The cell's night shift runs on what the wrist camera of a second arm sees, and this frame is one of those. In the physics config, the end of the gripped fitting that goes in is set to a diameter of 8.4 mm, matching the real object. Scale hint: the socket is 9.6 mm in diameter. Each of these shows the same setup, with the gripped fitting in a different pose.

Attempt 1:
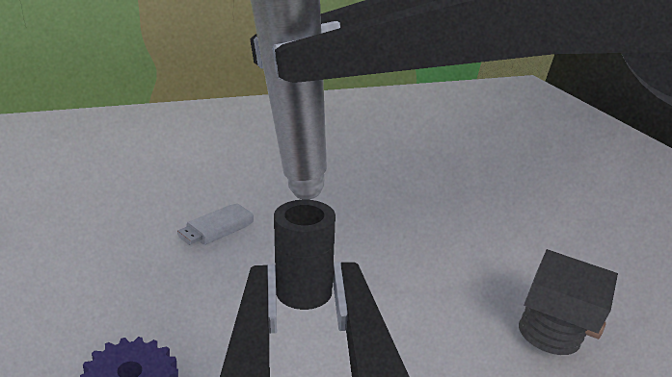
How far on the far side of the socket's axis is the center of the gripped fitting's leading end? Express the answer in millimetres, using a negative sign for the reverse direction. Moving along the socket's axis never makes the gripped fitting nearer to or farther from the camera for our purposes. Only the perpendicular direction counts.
-1.2

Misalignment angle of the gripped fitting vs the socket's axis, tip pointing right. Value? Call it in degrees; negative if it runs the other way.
6

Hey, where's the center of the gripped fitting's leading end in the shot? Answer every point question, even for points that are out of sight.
[307, 192]

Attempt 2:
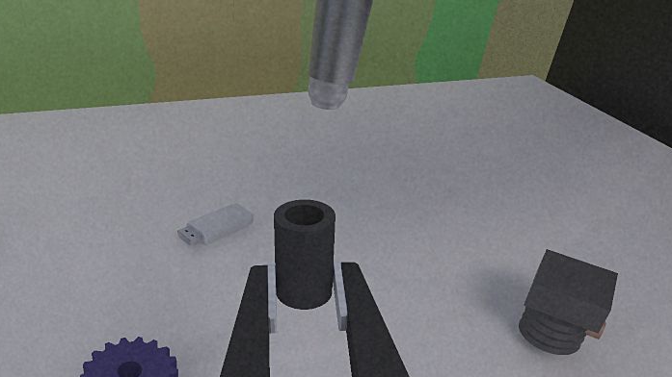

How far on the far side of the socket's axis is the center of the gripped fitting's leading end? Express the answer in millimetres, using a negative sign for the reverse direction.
1.6

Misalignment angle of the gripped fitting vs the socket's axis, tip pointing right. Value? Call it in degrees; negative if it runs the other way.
-9

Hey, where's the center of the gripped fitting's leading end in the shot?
[325, 105]

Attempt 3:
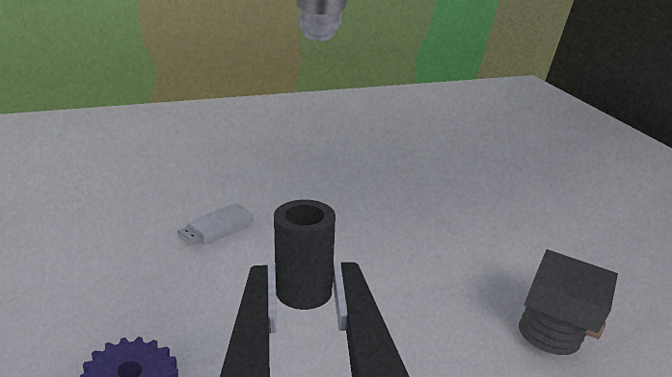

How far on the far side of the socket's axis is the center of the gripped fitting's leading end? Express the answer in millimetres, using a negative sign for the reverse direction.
1.1

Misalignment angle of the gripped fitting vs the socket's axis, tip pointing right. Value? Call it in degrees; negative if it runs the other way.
-4

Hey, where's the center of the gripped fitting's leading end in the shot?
[318, 34]

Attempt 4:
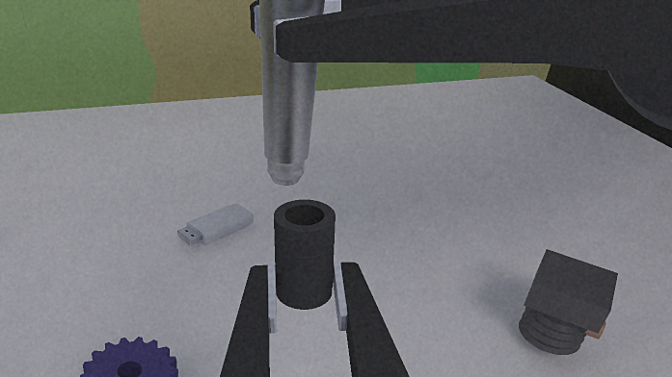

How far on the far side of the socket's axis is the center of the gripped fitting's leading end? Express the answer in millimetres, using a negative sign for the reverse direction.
-1.5

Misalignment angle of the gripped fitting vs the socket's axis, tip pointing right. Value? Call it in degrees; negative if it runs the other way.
-3

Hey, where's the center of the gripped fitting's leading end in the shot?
[285, 179]

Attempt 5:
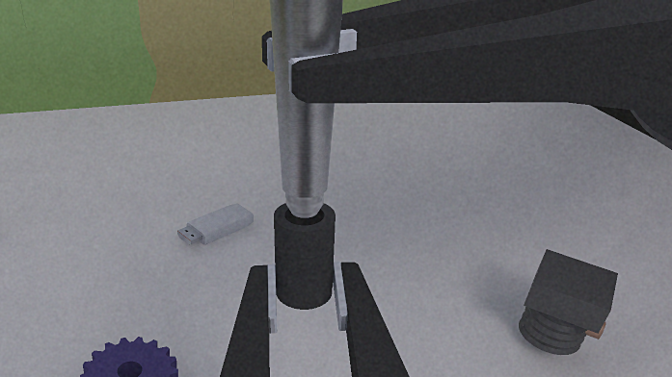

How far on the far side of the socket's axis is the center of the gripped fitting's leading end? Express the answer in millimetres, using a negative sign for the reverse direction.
-8.7

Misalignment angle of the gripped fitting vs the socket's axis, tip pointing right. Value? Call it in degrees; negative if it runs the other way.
0

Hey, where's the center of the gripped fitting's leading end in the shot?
[304, 210]

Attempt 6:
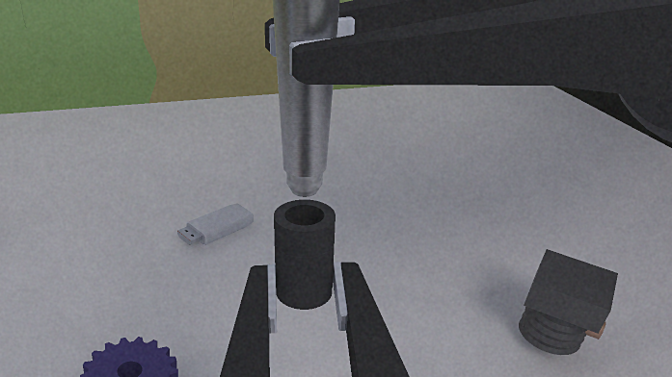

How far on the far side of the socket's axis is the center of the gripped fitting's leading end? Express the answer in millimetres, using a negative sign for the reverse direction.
0.0

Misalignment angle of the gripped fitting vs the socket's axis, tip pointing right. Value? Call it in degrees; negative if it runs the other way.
0

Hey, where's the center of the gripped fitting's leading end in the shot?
[304, 190]

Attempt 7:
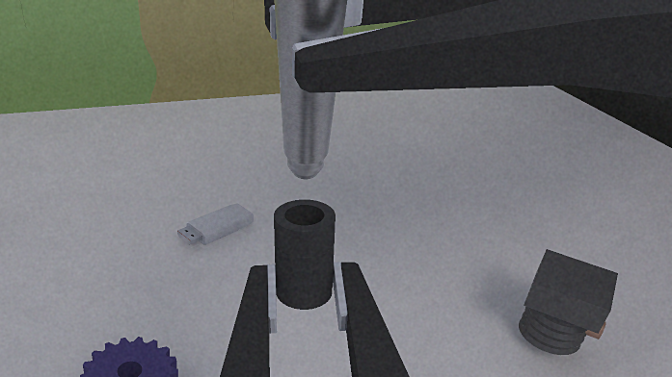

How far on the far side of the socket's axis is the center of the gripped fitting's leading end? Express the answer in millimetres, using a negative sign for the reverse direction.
-0.4

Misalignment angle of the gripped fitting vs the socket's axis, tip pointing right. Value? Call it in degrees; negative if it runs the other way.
-1

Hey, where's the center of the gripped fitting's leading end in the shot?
[305, 170]

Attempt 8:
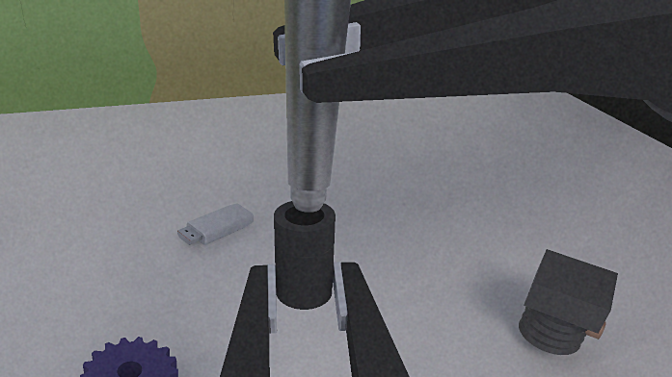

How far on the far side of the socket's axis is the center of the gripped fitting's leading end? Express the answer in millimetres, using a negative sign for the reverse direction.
-1.1

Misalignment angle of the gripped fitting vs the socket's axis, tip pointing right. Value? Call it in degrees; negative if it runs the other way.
-2

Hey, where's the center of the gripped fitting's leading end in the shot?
[307, 206]
